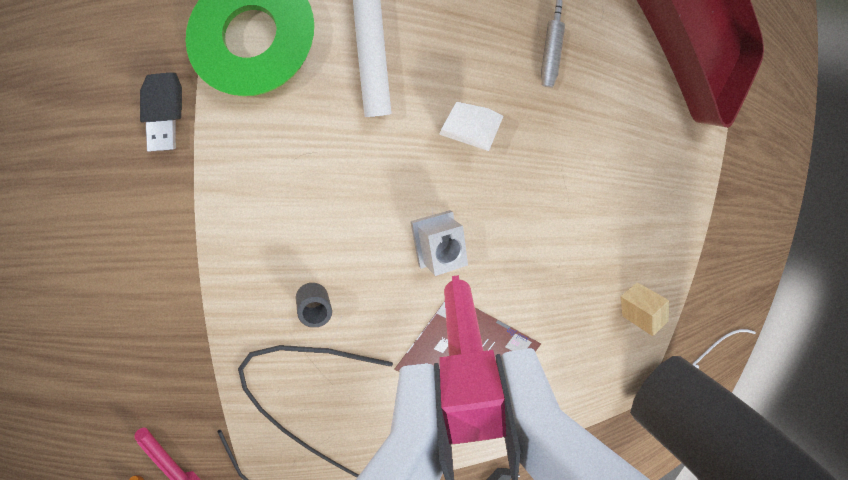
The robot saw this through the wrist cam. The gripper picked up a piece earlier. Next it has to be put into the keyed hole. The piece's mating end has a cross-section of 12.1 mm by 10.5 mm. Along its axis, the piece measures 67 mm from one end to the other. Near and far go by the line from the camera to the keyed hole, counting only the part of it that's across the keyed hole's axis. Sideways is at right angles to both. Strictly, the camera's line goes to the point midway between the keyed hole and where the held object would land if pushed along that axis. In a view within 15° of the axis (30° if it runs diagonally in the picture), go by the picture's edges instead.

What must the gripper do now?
Tilt the piece's back end 16° up in the image and 13° farther from the camera, pivoting on its tip. Move the piece 9.5 mm up in the image and 2.2 mm farther from the camera. Then push it straight in.
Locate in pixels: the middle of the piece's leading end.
x=457, y=291
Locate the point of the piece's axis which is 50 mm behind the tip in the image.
x=469, y=379
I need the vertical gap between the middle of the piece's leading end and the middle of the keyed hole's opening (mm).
28.3 mm
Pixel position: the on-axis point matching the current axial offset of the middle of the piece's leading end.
x=477, y=276
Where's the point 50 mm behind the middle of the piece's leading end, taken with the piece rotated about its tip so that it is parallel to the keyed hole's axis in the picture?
x=529, y=365
